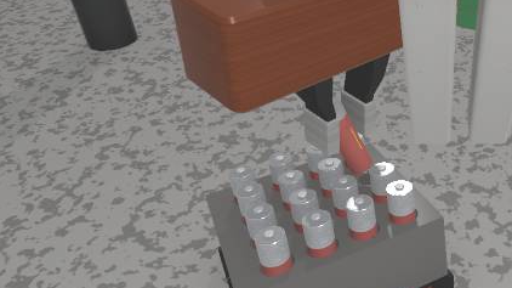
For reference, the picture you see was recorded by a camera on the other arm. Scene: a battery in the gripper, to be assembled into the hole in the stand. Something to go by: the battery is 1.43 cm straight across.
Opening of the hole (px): (369, 177)
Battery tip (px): (361, 166)
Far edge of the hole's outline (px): (368, 170)
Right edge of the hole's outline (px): (381, 175)
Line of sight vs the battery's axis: 61 degrees
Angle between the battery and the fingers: 26 degrees
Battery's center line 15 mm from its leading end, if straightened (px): (358, 145)
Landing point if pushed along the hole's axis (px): (364, 180)
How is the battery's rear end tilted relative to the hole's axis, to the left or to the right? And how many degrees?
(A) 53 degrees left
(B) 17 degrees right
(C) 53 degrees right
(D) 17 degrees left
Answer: D
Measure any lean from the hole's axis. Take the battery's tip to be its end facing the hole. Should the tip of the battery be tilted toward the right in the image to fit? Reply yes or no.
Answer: no
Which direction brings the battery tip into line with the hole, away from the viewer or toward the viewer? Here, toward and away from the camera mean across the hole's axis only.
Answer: Away
